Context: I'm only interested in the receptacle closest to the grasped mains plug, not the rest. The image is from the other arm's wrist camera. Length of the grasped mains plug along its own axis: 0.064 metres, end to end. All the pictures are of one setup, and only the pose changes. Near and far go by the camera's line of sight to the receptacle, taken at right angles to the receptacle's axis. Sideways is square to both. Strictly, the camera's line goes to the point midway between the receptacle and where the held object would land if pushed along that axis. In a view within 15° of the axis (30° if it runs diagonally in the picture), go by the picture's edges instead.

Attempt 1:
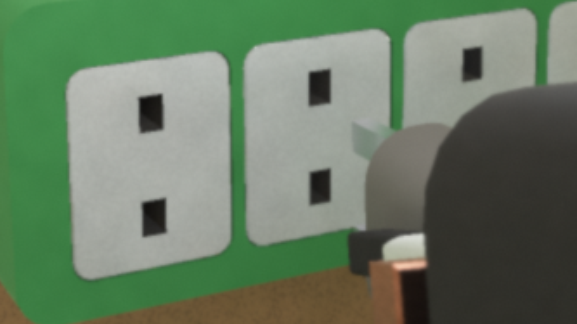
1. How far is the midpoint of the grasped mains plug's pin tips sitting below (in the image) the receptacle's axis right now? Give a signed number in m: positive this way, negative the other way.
0.0044
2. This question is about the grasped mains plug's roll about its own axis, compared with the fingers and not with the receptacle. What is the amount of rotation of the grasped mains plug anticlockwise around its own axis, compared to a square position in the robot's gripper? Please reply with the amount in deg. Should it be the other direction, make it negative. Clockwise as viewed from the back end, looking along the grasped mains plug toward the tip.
7
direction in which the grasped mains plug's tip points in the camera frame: [-0.37, -0.17, 0.91]

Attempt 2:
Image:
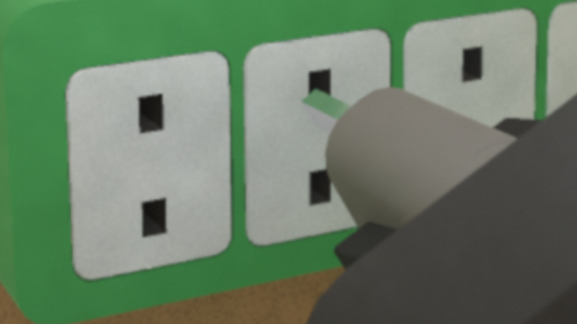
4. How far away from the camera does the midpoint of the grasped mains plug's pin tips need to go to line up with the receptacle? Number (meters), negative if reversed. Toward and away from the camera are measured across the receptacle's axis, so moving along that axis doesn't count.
0.0037
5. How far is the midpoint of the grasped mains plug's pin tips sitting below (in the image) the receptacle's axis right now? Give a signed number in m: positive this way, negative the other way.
0.0000
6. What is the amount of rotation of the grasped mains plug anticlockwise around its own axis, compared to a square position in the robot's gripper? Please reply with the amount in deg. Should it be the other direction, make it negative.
2
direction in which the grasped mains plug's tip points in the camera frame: [-0.40, -0.17, 0.90]

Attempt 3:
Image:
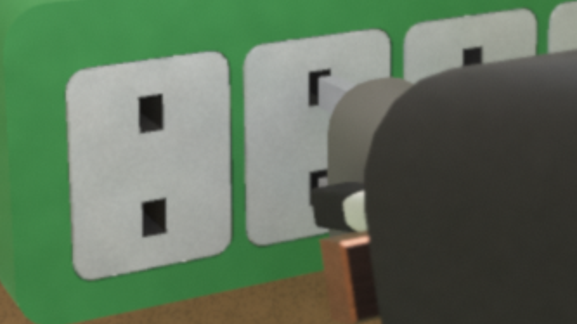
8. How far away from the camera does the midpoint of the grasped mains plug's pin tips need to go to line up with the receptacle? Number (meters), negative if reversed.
0.0000
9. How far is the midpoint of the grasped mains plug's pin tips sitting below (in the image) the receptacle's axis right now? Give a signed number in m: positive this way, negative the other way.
0.0000
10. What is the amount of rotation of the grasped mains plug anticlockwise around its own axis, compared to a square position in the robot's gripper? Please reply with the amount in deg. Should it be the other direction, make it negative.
0
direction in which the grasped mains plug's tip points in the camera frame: [-0.37, -0.17, 0.91]

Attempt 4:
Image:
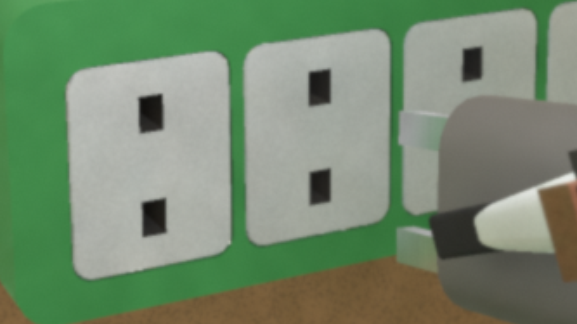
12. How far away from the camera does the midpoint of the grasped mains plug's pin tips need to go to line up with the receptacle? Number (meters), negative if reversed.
0.0000
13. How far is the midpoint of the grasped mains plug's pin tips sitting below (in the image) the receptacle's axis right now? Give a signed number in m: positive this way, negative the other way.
0.0000
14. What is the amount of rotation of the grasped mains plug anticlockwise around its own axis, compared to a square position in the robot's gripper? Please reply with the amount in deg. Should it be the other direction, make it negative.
-8
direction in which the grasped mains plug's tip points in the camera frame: [-0.52, 0.00, 0.85]

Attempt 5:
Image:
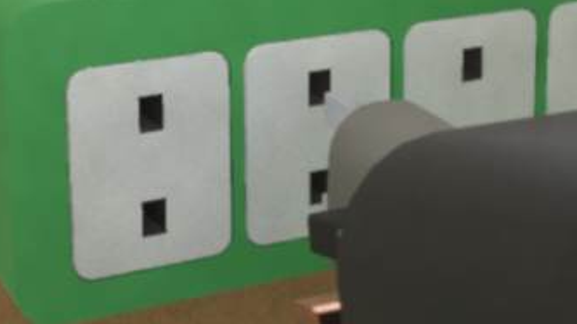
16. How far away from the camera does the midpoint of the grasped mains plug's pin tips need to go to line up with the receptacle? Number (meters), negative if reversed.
0.0008
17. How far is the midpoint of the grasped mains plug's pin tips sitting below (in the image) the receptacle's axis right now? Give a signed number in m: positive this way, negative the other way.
0.0022
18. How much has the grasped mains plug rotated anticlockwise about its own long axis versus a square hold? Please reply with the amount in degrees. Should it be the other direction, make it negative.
0
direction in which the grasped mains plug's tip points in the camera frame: [-0.33, -0.22, 0.92]

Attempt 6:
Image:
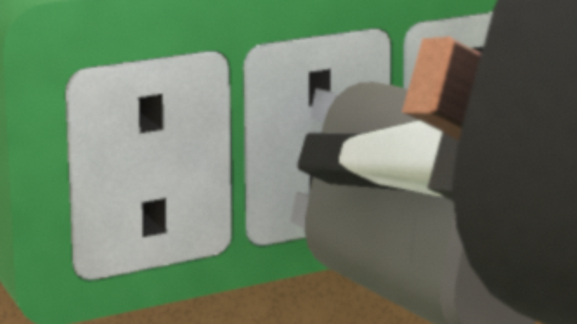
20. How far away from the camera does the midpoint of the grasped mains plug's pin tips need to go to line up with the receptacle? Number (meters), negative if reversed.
0.0010
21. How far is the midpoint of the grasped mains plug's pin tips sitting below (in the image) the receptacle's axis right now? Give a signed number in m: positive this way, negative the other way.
0.0044
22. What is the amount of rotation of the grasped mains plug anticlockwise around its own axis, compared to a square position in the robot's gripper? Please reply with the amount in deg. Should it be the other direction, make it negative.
14
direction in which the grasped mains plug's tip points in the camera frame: [-0.39, -0.07, 0.92]

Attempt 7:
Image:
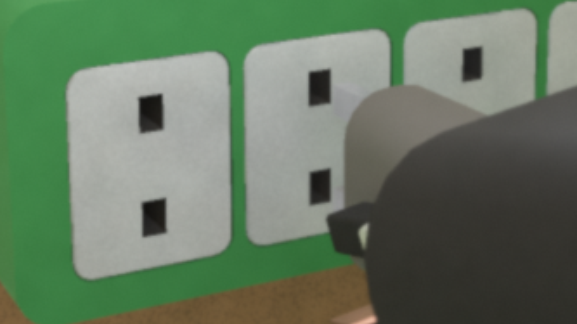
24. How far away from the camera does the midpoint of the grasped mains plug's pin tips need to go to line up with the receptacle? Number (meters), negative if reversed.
-0.0001
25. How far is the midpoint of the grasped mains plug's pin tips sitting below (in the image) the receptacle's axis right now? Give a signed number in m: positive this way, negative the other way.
-0.0001
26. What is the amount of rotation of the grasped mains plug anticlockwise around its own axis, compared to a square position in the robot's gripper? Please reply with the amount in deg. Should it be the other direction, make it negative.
-8
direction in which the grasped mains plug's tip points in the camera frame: [-0.37, -0.16, 0.91]

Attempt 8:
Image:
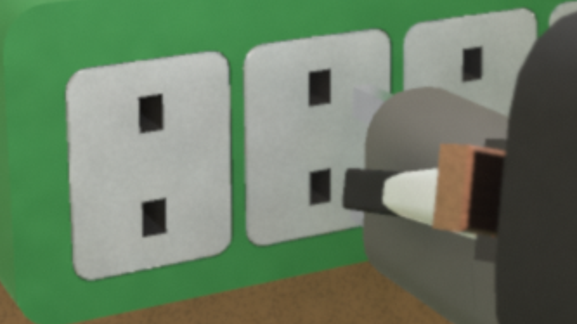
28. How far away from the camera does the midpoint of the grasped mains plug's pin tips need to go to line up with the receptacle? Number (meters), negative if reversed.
-0.0019
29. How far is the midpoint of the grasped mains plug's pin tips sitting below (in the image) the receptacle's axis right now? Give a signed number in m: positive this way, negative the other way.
-0.0015
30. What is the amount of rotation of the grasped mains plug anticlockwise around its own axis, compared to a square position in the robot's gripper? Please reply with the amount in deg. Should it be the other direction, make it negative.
17
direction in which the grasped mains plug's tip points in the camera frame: [-0.37, -0.17, 0.91]
